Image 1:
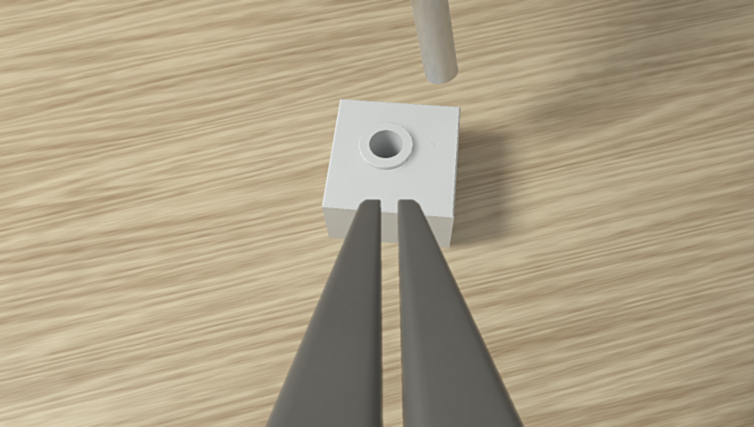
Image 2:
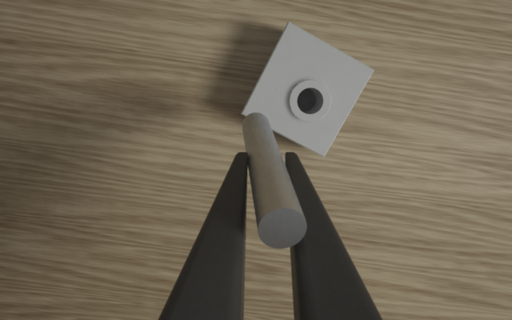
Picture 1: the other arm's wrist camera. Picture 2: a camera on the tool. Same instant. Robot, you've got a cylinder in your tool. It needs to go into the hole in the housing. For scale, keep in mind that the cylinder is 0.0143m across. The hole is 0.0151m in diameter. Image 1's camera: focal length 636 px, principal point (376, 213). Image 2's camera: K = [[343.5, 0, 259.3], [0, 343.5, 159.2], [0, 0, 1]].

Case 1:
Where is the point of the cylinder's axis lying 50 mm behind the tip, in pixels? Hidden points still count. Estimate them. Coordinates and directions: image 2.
(266, 168)
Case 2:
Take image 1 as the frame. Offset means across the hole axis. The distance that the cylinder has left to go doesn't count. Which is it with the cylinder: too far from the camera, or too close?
Too far from the camera, 23.7 mm.
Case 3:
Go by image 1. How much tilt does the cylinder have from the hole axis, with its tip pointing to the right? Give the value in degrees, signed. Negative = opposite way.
11
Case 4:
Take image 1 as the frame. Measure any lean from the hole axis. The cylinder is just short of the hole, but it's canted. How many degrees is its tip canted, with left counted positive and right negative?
-11°
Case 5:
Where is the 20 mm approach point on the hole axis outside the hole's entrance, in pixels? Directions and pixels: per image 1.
(384, 116)
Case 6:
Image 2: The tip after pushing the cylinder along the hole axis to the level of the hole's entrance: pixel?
(256, 122)
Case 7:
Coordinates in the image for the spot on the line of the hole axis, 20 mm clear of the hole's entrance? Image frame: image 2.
(315, 102)
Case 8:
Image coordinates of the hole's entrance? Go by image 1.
(385, 144)
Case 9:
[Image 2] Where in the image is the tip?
(255, 125)
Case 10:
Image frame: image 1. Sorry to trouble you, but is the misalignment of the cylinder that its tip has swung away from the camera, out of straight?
No
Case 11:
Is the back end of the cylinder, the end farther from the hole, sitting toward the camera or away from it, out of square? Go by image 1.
Away from it
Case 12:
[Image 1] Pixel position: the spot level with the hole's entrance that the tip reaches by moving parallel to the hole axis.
(439, 102)
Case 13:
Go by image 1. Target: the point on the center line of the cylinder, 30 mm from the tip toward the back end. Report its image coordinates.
(431, 13)
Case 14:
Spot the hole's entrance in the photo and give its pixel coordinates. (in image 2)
(310, 101)
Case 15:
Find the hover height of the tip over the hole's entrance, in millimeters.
20.3 mm
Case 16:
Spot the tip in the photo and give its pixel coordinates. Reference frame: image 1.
(441, 72)
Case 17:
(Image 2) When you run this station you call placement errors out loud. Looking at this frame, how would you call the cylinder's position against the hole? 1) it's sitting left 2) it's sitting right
1
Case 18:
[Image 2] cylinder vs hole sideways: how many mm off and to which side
31.2 mm, left
